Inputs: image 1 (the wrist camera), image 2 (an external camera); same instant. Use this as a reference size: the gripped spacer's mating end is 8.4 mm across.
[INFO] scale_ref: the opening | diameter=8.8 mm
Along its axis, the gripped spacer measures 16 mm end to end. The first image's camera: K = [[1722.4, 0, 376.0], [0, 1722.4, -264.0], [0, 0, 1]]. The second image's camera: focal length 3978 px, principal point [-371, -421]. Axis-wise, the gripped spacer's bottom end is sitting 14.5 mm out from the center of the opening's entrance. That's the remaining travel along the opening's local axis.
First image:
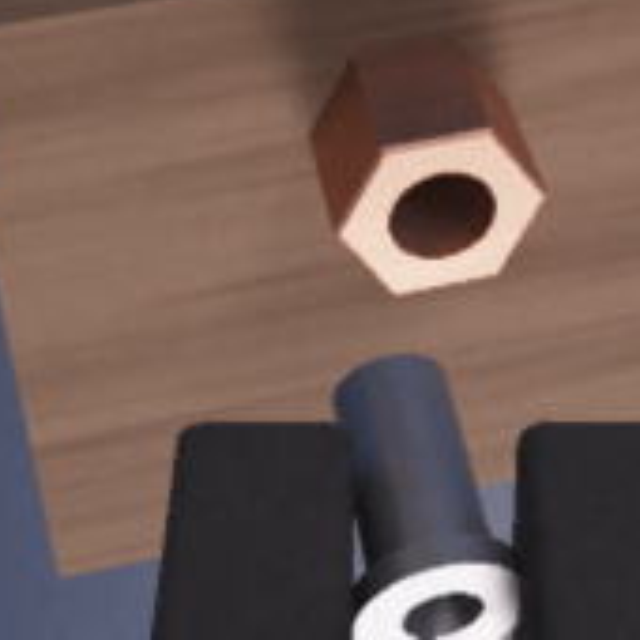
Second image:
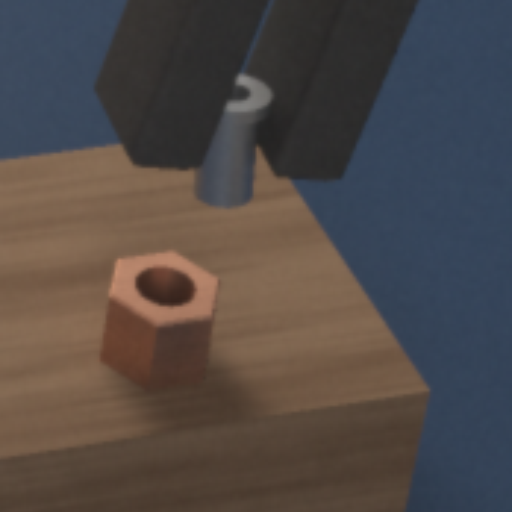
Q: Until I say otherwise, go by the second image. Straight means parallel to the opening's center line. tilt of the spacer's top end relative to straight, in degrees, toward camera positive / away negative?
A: -8°
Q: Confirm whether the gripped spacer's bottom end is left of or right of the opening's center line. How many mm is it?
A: right, 5.7 mm
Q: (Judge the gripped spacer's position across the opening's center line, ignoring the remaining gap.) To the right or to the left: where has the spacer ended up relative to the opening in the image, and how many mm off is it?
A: To the right, 5.7 mm
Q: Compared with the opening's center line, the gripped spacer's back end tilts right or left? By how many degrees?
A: left, 4°
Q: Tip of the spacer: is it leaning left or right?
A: Right.
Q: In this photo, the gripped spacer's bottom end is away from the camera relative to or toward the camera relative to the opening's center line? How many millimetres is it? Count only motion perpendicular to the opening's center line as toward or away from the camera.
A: away, 4.8 mm
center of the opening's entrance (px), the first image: [442, 216]
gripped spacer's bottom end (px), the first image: [390, 391]
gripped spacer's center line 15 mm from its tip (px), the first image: [438, 598]
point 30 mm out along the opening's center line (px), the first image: [554, 541]
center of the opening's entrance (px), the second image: [165, 286]
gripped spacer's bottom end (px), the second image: [222, 193]
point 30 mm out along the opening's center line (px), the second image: [192, 118]
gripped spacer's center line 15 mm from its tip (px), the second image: [230, 99]
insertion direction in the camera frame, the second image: [-0.06, 0.87, 0.50]
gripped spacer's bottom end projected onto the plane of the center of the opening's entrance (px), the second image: [209, 273]
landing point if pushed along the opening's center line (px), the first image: [351, 248]
